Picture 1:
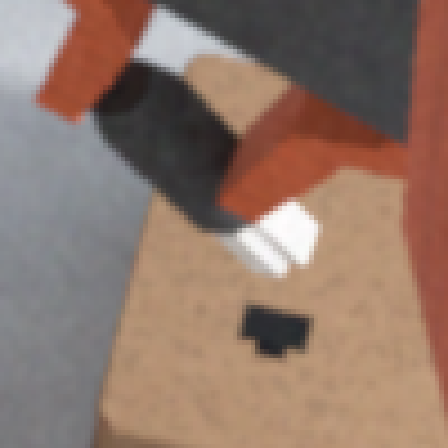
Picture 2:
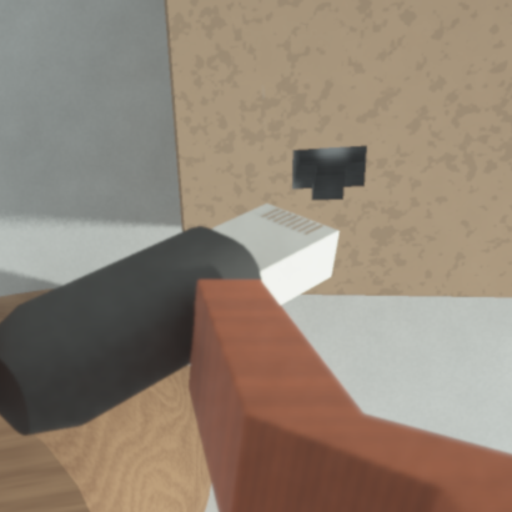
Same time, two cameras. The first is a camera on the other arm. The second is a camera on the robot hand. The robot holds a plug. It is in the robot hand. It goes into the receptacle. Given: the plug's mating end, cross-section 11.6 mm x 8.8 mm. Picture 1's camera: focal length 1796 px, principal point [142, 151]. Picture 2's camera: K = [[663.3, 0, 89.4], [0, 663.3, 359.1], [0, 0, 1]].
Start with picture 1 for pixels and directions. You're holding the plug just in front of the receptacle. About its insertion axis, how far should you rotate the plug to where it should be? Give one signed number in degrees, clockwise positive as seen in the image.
-8°
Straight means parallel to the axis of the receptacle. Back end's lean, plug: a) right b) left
b
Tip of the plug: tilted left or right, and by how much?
Right by 34°
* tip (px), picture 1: [280, 244]
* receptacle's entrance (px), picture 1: [275, 327]
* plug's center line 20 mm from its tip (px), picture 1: [217, 182]
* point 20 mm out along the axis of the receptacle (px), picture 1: [287, 281]
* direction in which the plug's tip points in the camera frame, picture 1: [0.52, 0.50, 0.69]
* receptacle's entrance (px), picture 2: [328, 168]
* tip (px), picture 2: [299, 238]
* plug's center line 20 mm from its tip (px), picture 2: [192, 292]
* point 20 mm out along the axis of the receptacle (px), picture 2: [322, 207]
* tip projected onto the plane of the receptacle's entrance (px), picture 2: [313, 168]
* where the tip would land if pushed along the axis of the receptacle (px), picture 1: [262, 323]
